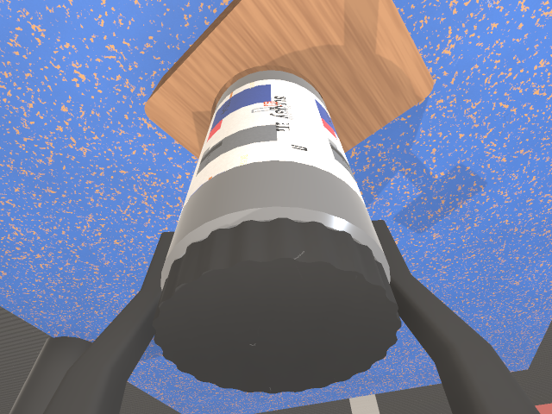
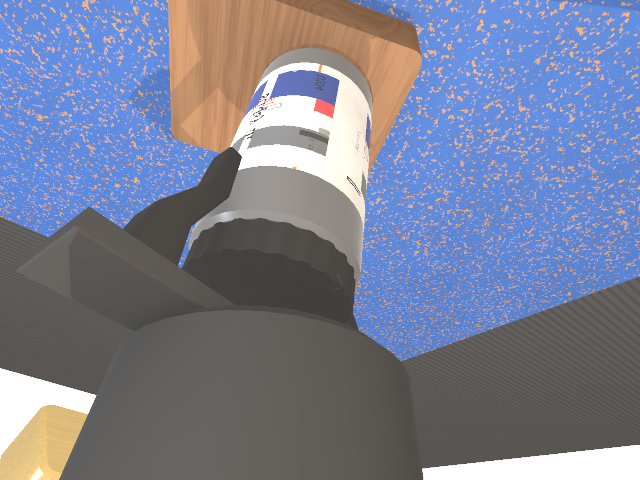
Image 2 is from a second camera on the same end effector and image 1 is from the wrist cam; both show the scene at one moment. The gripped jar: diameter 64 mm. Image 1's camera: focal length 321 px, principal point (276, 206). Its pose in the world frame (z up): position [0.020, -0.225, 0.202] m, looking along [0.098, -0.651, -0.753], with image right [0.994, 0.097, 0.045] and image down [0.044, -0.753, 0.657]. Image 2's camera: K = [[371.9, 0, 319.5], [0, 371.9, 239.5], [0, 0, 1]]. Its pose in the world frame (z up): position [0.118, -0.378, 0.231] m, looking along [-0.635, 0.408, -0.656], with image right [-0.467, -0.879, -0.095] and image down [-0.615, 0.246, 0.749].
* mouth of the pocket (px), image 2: (315, 104)
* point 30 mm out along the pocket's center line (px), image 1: (271, 153)
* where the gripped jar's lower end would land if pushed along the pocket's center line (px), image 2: (315, 102)
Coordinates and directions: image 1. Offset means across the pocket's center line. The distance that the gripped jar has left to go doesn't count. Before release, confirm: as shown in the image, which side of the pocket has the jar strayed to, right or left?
Right
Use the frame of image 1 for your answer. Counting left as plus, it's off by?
-1.0 mm
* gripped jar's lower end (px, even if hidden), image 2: (314, 105)
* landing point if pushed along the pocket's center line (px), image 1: (271, 126)
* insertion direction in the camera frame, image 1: [-0.04, -0.66, 0.75]
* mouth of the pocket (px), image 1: (269, 125)
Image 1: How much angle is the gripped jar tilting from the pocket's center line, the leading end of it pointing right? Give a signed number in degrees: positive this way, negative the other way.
1.0
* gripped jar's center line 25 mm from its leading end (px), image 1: (272, 151)
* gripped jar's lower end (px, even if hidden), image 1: (271, 129)
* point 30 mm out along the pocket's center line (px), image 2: (308, 134)
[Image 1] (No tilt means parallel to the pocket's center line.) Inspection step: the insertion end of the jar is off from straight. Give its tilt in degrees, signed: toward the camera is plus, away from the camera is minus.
-3.1°
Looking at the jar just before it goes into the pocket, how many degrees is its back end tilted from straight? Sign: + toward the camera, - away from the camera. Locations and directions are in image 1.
+3.1°
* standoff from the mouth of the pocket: 3.0 mm
